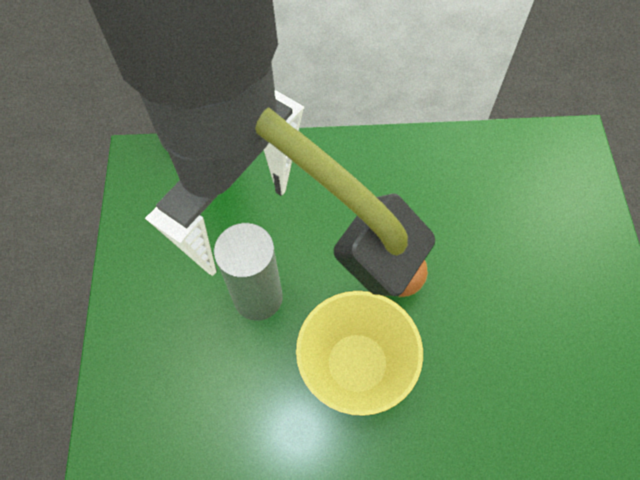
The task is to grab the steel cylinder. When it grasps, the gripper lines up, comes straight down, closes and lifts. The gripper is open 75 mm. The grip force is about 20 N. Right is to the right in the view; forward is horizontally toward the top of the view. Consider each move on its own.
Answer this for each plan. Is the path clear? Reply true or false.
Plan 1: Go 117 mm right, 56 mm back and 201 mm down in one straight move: false
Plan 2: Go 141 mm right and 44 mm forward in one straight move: true
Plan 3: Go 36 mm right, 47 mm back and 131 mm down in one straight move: true
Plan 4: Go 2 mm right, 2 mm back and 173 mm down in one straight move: false
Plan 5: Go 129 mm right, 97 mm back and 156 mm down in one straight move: false
